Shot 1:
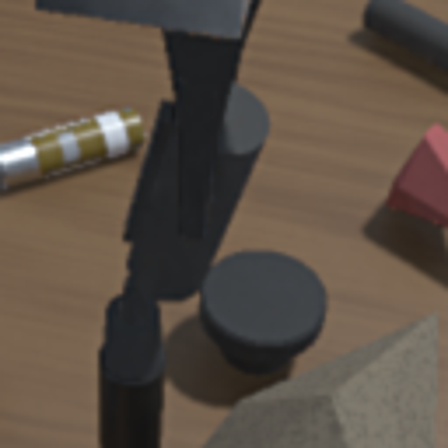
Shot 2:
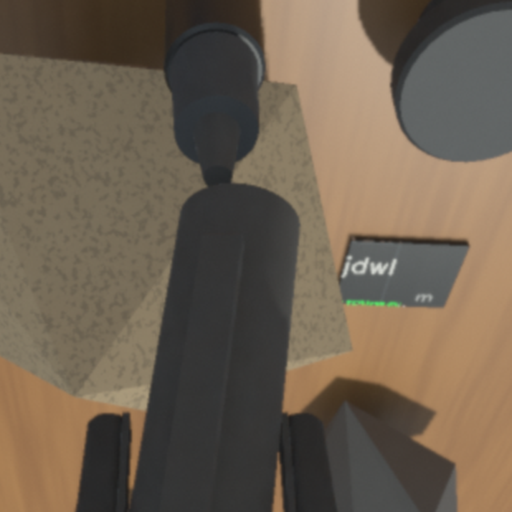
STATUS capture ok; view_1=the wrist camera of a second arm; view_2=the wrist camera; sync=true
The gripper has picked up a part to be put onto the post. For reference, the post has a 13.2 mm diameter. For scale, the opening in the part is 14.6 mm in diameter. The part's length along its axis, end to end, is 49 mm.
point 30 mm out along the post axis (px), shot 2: (222, 349)
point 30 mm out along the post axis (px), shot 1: (136, 172)
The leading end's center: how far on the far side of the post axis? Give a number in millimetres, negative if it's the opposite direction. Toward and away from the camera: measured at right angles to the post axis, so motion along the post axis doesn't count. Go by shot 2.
6
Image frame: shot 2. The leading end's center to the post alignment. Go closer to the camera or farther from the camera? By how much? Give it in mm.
6 mm closer
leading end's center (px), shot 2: (239, 221)
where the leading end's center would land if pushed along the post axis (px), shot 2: (239, 211)
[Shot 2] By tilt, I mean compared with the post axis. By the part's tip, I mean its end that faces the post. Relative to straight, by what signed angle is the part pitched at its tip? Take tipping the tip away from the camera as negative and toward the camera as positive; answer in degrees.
+11°
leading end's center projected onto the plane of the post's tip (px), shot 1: (165, 275)
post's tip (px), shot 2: (217, 177)
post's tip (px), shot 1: (134, 281)
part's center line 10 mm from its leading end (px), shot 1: (176, 241)
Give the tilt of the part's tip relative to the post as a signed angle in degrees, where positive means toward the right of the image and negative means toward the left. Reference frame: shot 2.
+8°
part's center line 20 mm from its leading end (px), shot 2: (222, 347)
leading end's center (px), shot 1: (166, 269)
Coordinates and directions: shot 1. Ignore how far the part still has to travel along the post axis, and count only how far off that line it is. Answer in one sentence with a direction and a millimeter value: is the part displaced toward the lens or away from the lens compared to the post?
It is displaced 2 mm away from the lens.
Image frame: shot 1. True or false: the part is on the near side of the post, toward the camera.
False
